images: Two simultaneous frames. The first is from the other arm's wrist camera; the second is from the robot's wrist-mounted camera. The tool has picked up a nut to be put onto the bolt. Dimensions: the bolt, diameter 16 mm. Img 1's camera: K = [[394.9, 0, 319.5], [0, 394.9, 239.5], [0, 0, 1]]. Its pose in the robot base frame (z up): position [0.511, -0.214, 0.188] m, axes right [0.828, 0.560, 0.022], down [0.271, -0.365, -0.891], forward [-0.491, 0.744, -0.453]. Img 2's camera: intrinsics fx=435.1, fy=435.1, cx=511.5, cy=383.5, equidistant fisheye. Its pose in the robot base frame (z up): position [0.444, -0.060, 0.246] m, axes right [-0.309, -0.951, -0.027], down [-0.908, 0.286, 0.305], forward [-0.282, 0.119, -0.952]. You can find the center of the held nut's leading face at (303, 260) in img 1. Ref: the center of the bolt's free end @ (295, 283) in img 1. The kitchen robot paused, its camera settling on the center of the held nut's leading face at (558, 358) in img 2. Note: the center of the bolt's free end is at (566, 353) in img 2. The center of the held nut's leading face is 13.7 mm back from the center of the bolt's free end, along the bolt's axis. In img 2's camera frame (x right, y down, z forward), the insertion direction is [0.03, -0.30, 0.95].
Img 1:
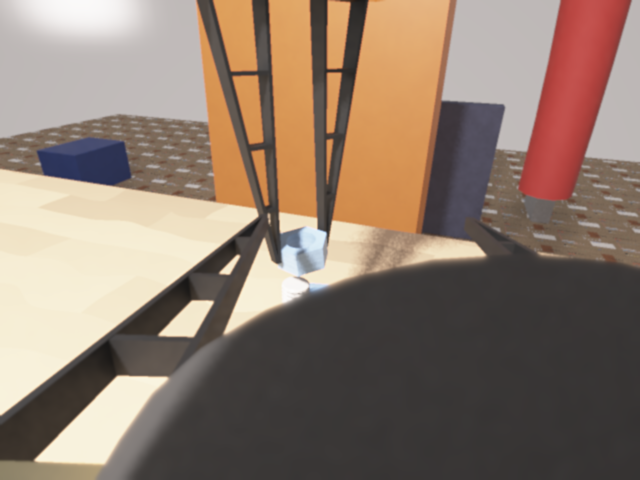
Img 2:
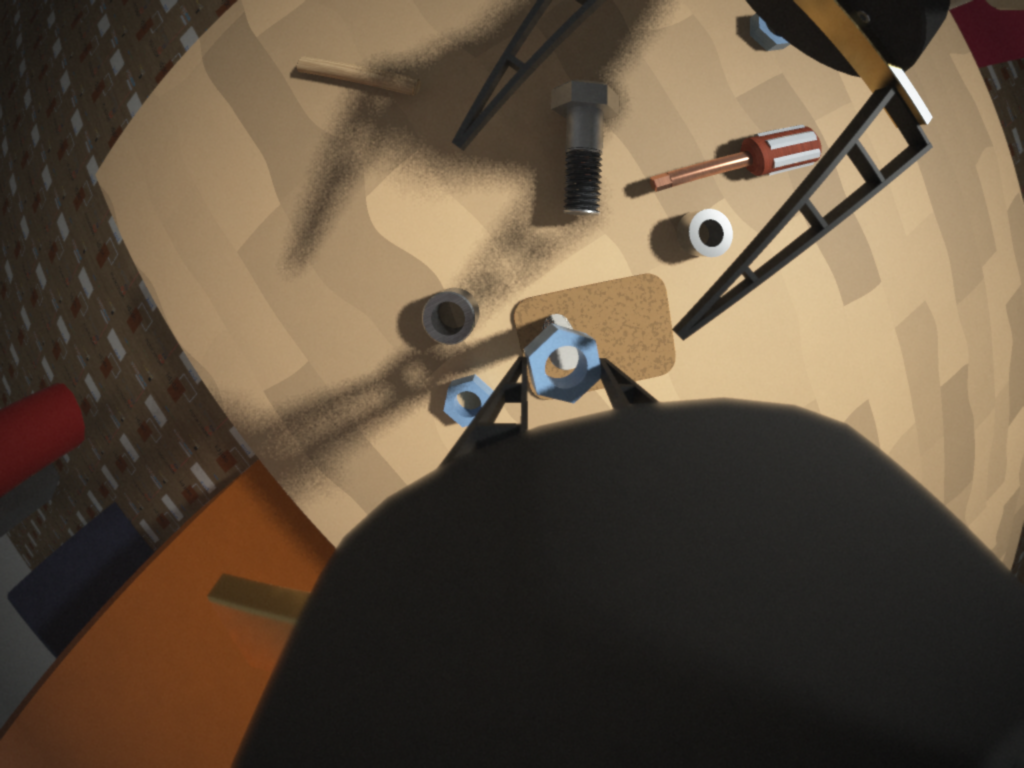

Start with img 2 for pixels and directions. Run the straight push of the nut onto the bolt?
No. Tilt the nut's rear end 8 deg left, pivoting on its leading end. Move the nut 4.5 mm right and 1.1 mm toward the bottom of the picture. Then guide it straight on.
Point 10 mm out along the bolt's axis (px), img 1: (295, 268)
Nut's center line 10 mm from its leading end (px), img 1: (301, 245)
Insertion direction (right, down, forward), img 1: [-0.02, 0.89, 0.45]
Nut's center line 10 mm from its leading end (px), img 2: (564, 365)
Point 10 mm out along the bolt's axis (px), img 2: (568, 358)
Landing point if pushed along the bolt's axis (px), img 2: (556, 350)
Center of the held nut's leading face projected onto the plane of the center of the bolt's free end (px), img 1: (303, 281)
